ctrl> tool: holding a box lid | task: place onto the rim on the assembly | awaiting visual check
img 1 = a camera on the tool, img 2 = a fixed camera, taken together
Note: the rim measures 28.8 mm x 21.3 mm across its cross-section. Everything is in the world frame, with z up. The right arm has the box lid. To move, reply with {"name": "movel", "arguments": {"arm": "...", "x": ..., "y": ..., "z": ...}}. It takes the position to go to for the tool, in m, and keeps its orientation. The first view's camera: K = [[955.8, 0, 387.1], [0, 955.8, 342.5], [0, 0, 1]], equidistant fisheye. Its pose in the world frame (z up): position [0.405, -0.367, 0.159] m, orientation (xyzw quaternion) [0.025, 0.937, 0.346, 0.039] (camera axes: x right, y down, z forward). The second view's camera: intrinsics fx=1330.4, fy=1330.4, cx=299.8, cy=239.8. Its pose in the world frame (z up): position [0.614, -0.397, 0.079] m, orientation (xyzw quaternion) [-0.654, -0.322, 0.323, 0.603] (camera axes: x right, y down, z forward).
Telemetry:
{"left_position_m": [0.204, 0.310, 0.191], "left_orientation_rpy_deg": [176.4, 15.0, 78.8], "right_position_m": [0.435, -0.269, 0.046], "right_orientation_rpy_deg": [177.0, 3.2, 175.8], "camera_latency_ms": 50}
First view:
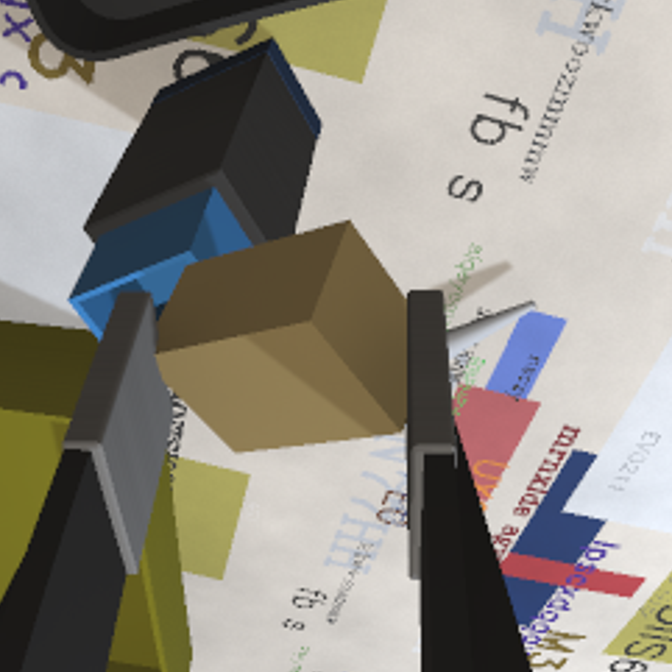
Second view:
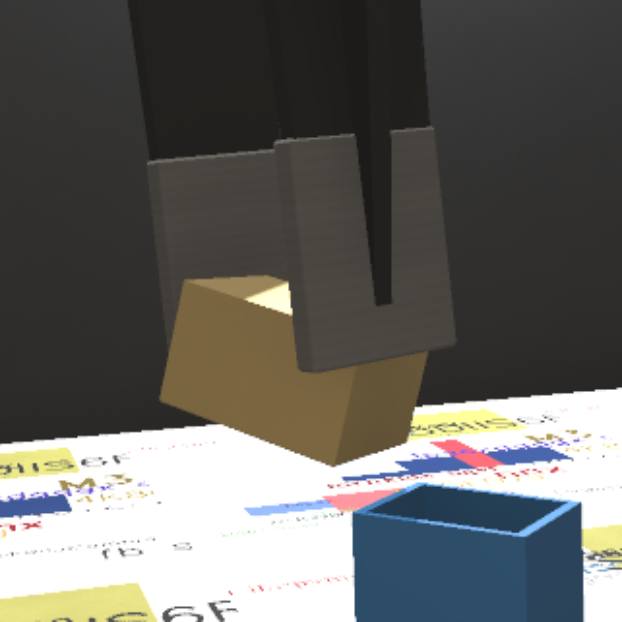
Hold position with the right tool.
{"name": "movel", "arguments": {"arm": "right", "x": 0.435, "y": -0.269, "z": 0.046}}
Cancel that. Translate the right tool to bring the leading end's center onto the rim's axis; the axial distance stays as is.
{"name": "movel", "arguments": {"arm": "right", "x": 0.467, "y": -0.257, "z": 0.046}}
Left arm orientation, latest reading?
[176.4, 15.0, 78.8]
